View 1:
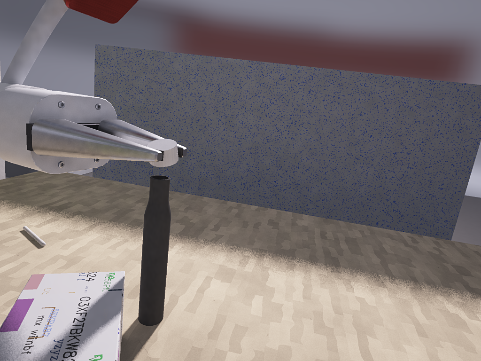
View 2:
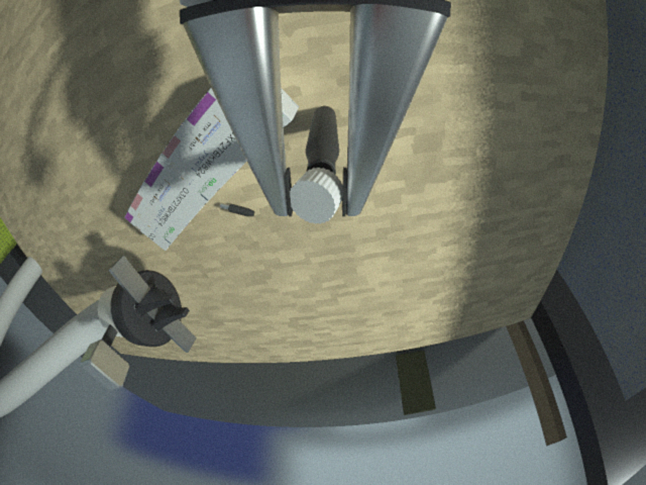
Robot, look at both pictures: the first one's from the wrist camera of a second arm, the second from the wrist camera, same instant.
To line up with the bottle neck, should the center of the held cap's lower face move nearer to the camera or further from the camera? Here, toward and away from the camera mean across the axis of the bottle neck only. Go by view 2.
Nearer
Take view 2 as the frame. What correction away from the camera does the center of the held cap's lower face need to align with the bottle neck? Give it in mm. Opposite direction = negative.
-1.6
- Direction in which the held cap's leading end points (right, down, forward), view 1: [0.00, 0.86, 0.52]
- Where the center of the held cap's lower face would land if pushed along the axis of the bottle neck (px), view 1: (162, 177)
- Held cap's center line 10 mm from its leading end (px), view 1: (162, 147)
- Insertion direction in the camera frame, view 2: [0.00, -0.63, 0.78]
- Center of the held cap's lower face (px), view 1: (164, 160)
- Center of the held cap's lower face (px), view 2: (321, 189)
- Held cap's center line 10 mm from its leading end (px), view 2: (313, 200)
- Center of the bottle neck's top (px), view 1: (160, 177)
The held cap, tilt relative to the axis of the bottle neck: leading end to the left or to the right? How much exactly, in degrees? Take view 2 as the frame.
Right, 19 degrees
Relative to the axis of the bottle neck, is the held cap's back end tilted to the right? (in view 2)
No
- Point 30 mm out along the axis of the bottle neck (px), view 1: (163, 136)
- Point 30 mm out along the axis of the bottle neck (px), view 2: (319, 206)
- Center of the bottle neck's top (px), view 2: (321, 173)
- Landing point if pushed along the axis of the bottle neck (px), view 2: (322, 176)
